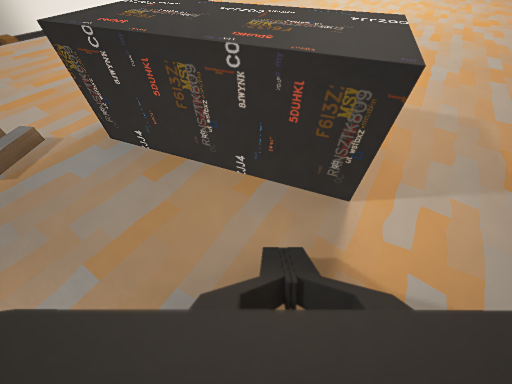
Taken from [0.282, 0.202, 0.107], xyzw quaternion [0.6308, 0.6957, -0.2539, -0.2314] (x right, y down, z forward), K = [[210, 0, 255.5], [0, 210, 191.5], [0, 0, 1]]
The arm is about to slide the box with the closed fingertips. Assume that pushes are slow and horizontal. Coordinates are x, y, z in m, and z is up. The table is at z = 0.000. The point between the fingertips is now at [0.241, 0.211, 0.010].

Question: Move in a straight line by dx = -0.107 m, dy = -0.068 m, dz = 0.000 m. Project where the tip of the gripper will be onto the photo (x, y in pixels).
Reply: [200, 125]

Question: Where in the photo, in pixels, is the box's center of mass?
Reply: [233, 86]

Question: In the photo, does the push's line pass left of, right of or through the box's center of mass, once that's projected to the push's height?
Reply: Left of it

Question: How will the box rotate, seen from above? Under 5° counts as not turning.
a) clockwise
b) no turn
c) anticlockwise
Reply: a

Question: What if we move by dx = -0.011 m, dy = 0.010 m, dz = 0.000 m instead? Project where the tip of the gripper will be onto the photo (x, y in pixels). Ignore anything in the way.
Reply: [303, 238]

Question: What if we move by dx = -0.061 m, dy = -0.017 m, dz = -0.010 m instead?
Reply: [258, 178]

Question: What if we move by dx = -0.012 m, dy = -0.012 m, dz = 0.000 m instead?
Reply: [259, 233]

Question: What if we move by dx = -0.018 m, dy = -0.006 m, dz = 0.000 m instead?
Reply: [271, 225]

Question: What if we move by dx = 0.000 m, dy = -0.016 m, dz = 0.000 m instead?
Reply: [249, 255]
